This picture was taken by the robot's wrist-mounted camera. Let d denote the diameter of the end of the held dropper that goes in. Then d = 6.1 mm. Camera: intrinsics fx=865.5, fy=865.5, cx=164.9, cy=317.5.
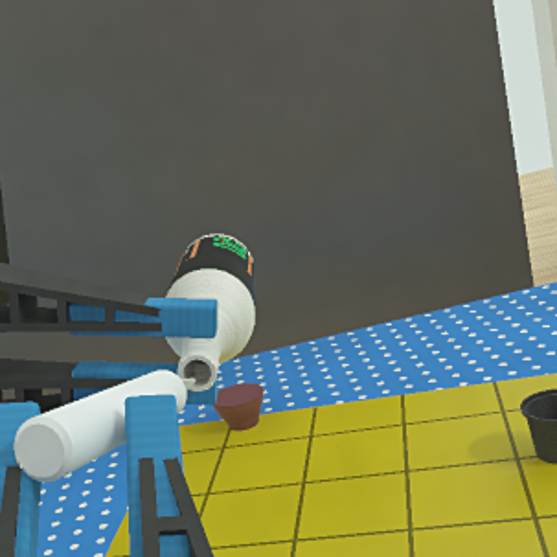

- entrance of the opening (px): [197, 373]
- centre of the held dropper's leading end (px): [193, 380]
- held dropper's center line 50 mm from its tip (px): [105, 420]
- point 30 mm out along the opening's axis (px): [188, 416]
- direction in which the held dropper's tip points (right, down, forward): [0.35, -0.08, 0.93]
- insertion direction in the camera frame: [0.10, -0.26, 0.96]
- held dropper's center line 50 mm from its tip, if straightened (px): [174, 470]
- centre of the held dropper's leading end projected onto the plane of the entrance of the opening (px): [197, 361]
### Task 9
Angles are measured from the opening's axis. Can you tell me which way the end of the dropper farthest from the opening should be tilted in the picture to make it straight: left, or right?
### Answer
Right
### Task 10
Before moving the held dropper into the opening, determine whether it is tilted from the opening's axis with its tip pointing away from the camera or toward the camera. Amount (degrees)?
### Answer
away, 7°
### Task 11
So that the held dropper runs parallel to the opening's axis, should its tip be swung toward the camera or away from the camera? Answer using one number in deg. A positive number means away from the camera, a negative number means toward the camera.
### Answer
-7
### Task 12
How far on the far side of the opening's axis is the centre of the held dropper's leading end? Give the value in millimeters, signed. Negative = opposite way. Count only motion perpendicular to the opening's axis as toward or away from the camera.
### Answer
-3.2
